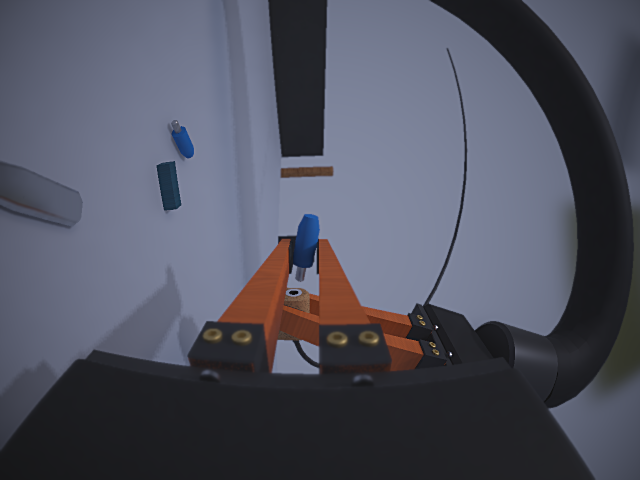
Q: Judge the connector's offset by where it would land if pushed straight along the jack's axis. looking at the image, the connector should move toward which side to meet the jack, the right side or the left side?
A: the left side

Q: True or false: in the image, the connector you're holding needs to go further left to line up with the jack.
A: True

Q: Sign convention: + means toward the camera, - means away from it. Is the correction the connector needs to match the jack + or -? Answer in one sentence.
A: The correction is -.

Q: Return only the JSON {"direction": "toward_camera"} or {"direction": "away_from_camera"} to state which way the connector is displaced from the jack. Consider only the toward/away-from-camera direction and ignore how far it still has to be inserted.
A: {"direction": "toward_camera"}

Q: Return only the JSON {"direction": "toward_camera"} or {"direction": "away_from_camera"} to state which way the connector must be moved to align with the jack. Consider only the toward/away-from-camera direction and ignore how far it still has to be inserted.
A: {"direction": "away_from_camera"}

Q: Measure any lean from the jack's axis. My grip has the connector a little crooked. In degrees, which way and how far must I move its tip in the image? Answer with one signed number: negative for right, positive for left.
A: -10°

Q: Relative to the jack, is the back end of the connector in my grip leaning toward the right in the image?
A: Yes
